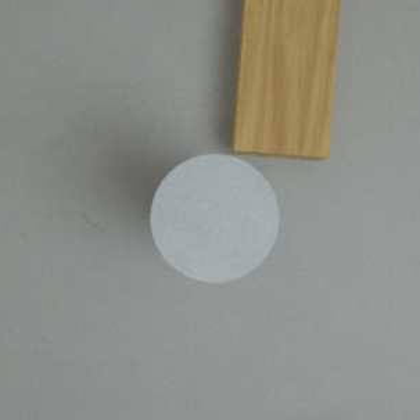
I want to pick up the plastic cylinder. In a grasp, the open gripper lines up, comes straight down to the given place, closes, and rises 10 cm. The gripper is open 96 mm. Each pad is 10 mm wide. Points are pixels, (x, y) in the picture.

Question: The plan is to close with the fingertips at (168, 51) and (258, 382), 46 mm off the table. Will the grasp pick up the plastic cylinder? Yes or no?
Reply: Yes
